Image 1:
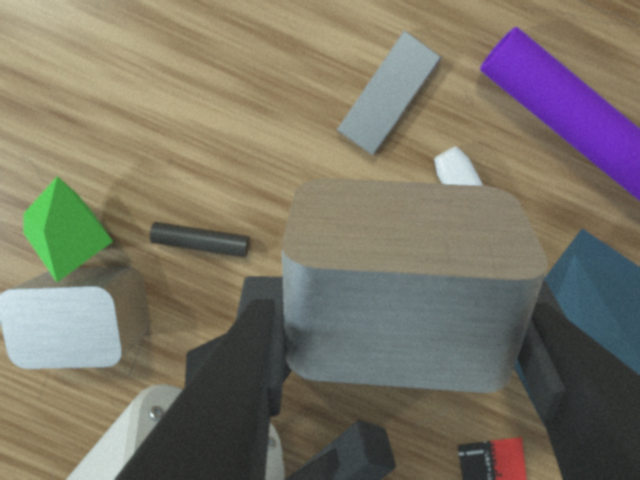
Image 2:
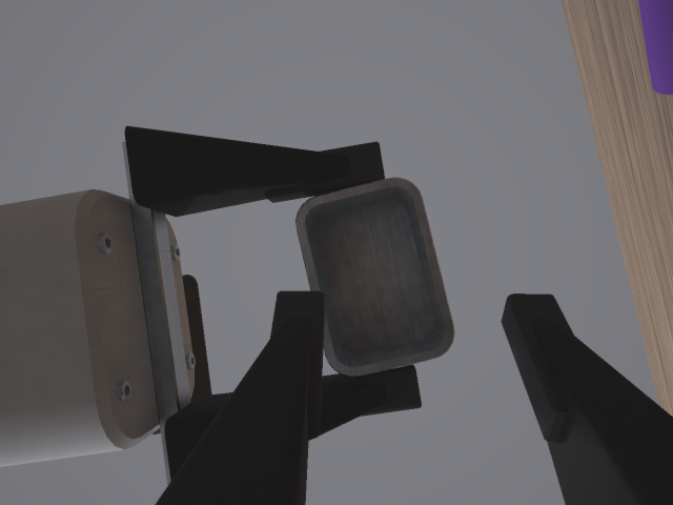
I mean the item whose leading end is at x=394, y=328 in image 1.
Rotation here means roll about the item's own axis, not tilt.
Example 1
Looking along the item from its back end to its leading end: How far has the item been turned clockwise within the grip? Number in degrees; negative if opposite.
4.3
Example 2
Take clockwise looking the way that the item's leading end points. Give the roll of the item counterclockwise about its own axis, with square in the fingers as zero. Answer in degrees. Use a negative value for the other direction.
-4.3
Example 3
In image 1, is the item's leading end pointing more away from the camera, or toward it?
away
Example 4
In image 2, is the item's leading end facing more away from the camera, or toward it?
toward
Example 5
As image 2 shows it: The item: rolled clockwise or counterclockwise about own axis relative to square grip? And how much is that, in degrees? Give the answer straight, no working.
4.3° counterclockwise
